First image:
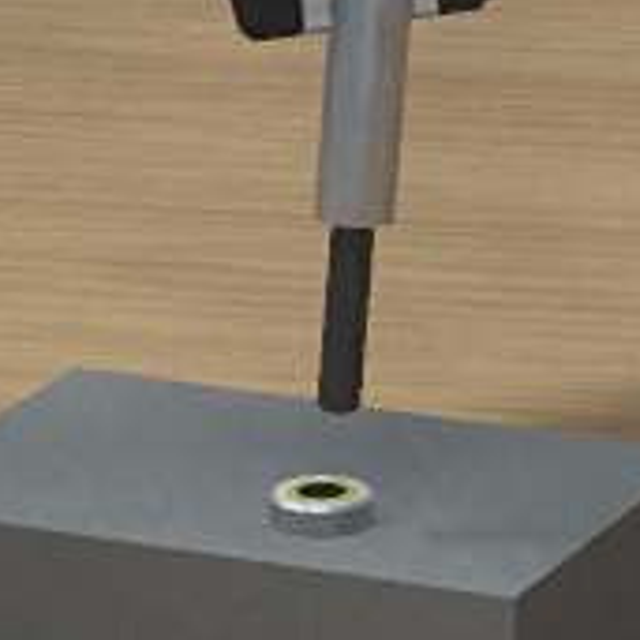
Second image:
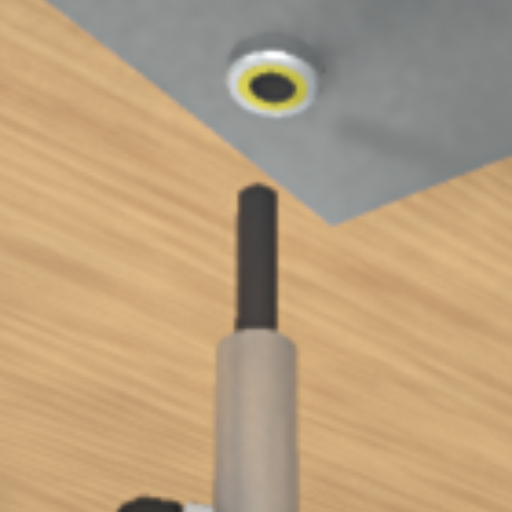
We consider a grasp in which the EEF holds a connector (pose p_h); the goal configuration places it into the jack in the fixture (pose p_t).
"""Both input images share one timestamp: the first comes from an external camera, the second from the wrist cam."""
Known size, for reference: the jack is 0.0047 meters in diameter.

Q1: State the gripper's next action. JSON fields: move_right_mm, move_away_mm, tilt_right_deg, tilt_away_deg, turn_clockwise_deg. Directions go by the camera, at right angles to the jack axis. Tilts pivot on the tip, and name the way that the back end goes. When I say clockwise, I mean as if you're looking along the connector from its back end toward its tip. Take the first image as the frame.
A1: {"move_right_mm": -1.5, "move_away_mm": 4.8, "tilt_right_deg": -5, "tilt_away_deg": -2, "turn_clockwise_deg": 0}
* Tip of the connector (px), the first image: [338, 410]
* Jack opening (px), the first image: [321, 491]
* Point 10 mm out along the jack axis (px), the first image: [321, 386]
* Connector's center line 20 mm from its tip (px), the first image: [355, 196]
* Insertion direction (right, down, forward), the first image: [-0.01, 0.98, 0.22]
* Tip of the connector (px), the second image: [257, 192]
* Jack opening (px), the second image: [272, 87]
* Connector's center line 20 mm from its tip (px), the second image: [256, 369]
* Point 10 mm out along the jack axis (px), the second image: [262, 166]
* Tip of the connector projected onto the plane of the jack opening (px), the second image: [266, 120]
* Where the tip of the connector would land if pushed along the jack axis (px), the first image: [338, 508]
